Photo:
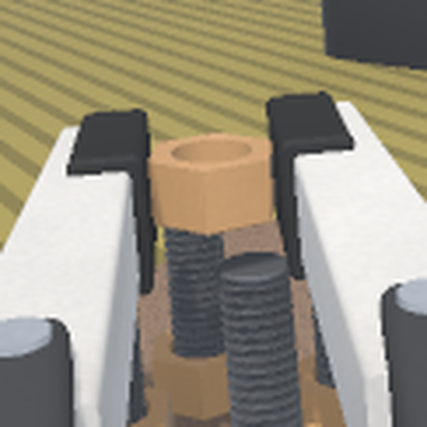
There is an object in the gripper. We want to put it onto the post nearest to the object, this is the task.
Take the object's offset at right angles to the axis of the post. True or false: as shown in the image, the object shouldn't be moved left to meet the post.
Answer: True
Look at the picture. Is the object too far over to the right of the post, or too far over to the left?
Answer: left
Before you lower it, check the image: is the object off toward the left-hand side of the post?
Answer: Yes
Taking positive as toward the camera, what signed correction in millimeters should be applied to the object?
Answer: +1.9 mm
